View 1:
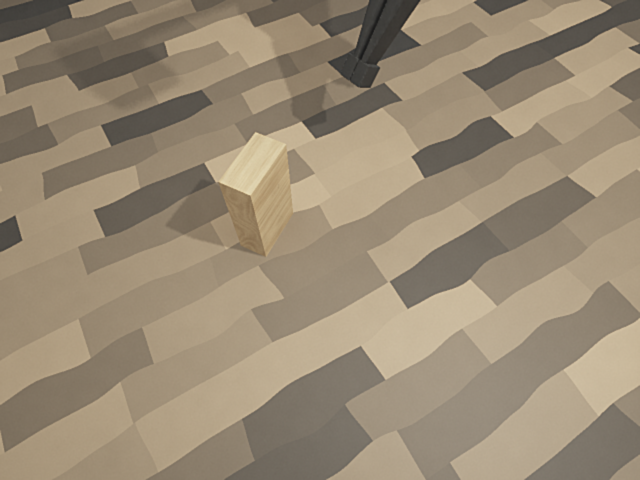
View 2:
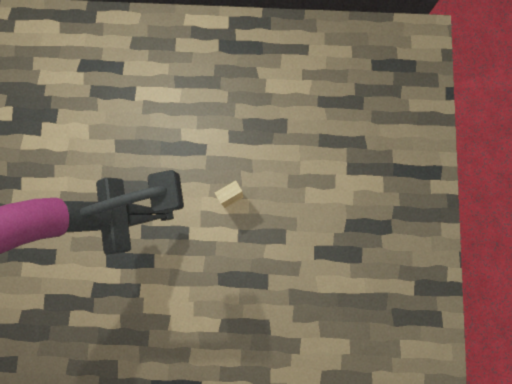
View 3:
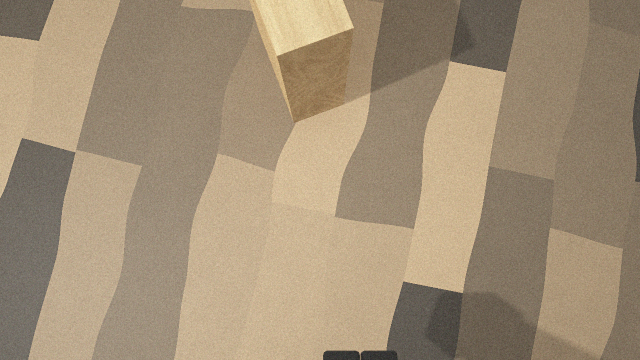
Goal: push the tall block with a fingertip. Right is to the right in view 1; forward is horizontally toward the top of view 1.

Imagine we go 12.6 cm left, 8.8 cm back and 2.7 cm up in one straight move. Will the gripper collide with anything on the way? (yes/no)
no
